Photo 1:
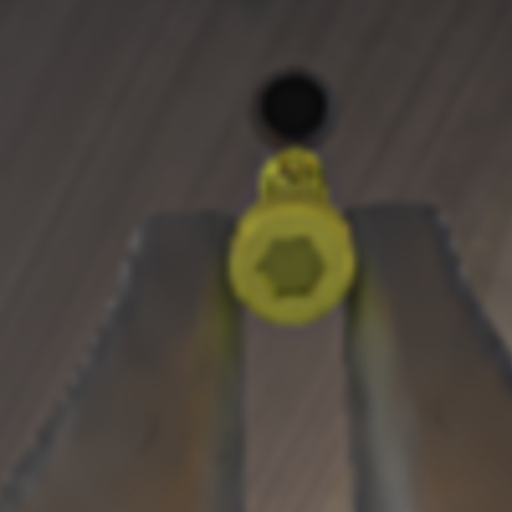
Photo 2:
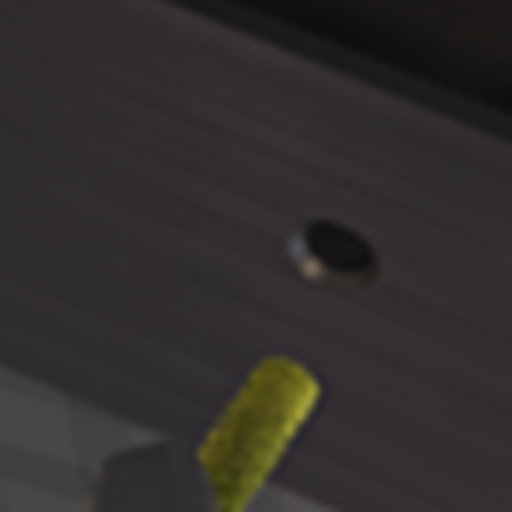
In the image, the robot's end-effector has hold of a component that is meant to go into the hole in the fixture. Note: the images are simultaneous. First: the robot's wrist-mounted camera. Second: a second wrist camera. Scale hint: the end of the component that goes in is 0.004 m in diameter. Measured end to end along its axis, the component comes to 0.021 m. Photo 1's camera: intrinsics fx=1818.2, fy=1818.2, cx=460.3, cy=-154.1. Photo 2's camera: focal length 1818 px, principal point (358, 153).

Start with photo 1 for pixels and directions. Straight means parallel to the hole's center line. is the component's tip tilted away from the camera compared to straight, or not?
yes
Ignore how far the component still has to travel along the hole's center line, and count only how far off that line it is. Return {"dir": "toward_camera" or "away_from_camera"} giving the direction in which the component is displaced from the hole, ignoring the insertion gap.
{"dir": "away_from_camera"}
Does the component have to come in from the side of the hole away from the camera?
Yes
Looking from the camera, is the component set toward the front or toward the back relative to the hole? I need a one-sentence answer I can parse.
It is set toward the back.
